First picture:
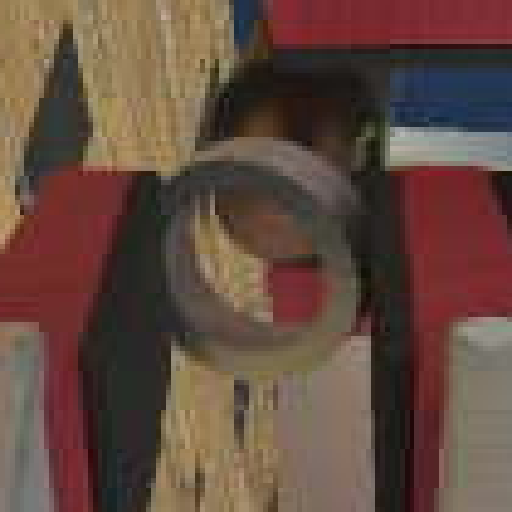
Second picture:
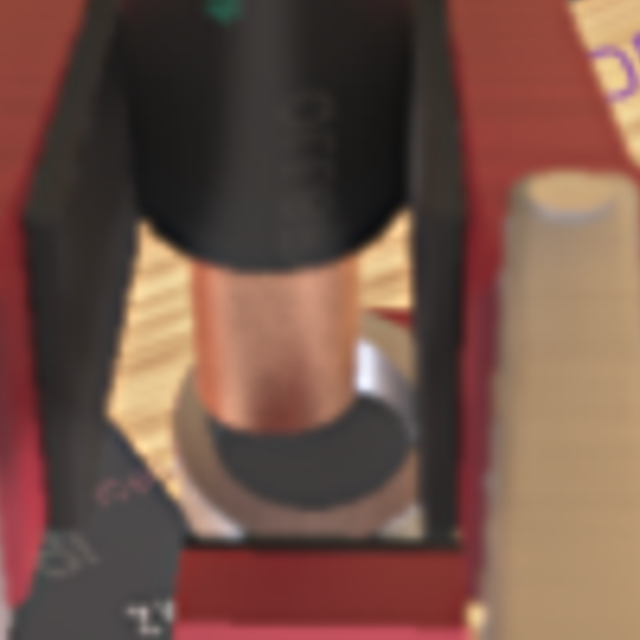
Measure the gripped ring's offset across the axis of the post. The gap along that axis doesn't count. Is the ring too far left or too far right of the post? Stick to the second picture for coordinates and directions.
right
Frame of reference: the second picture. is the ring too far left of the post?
no
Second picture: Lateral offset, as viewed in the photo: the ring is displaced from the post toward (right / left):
Right
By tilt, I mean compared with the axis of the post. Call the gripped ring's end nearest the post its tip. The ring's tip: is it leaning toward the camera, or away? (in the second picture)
toward
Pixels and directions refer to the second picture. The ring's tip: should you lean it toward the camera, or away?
away
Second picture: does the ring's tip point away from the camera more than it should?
no
